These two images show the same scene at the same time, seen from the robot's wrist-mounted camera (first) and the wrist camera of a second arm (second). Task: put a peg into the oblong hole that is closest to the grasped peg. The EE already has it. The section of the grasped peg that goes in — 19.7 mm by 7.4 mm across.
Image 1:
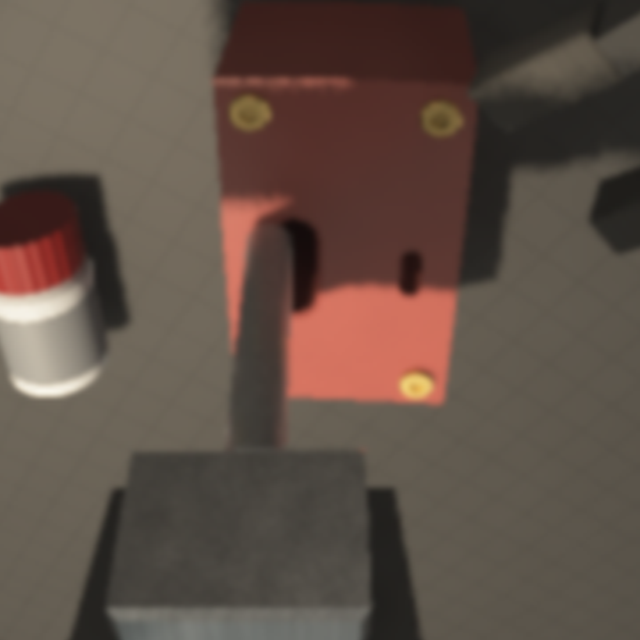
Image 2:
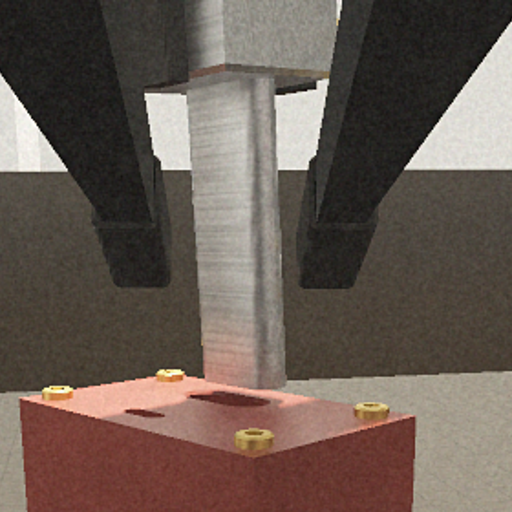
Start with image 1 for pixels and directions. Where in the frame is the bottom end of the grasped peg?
[269, 271]
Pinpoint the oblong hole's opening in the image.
[294, 269]
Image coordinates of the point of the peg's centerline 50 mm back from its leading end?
[255, 493]
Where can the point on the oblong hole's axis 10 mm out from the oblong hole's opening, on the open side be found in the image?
[289, 304]
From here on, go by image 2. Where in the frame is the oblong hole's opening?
[224, 398]
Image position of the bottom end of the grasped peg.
[244, 382]
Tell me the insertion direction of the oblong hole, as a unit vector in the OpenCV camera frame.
[0.01, 0.97, 0.24]
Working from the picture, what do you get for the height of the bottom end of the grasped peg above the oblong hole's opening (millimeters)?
3 mm
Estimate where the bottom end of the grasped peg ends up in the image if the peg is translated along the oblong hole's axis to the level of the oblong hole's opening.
[244, 396]
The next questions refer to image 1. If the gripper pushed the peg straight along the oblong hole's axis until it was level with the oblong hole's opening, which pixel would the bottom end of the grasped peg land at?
[270, 262]
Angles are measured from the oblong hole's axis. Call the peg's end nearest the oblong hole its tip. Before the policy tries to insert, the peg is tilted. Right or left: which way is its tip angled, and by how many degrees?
Left, 3 degrees
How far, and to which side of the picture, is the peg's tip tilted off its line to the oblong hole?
3° to the left
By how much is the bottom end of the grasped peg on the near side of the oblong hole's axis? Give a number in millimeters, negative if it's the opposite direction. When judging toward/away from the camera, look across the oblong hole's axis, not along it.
1
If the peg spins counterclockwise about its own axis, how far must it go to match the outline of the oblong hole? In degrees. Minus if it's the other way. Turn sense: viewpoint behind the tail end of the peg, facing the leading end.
0
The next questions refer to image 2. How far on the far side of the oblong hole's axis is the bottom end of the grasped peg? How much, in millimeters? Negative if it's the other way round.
2
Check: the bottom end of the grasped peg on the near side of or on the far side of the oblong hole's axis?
Far side
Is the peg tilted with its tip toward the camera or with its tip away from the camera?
It's tilted 2° with its tip away from the camera.
